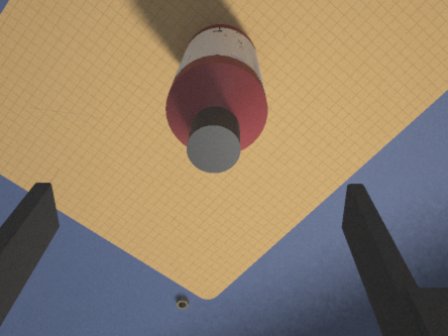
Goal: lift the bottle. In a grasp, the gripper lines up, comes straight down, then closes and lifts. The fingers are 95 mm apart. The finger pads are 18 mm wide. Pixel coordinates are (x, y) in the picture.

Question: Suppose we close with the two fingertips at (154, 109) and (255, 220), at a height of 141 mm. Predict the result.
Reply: A finger catches its edge, and pushes it aside.
